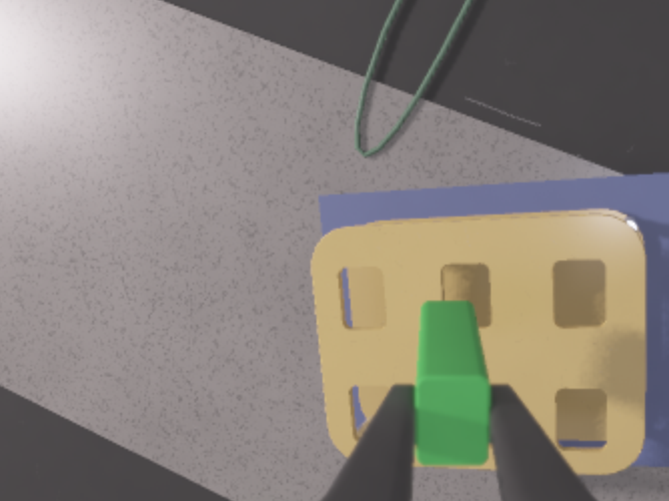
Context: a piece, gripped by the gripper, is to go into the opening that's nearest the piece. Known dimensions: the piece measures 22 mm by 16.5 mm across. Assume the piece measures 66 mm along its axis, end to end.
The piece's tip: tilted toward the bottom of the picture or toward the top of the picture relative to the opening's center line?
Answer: up
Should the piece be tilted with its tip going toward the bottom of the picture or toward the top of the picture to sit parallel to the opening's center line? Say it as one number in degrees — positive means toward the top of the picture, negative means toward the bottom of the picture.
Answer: -4.6
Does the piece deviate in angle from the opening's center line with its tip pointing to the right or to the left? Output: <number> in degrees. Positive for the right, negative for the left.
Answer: -15.3
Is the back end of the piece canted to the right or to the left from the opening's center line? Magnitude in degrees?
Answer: right, 15.3°
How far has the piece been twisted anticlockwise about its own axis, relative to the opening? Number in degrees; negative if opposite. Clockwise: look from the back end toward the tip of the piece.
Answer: -4.4
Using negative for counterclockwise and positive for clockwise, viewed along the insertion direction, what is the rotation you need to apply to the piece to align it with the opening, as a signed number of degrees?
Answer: -4.4°
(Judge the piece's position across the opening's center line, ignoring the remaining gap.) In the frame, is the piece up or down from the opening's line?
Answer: It's down from the line in the frame.
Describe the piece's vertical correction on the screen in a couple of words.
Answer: Move it up
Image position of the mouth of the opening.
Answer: (466,296)
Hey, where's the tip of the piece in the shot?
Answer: (447,334)
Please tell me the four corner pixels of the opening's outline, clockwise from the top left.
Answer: (439,264), (489,262), (492,328), (443,329)
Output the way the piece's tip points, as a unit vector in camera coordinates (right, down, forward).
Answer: [0.00, -0.32, 0.95]
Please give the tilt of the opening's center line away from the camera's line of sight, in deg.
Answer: 15.8°
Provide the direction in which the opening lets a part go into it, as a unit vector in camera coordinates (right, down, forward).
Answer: [0.26, -0.24, 0.93]
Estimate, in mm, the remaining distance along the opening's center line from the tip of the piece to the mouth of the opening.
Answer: Unclear from this far: probably 18 to 43 mm. A closer look would settle it.
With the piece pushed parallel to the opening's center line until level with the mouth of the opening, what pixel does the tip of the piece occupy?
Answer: (466,317)
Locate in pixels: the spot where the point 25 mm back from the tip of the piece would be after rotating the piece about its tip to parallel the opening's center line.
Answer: (425,353)
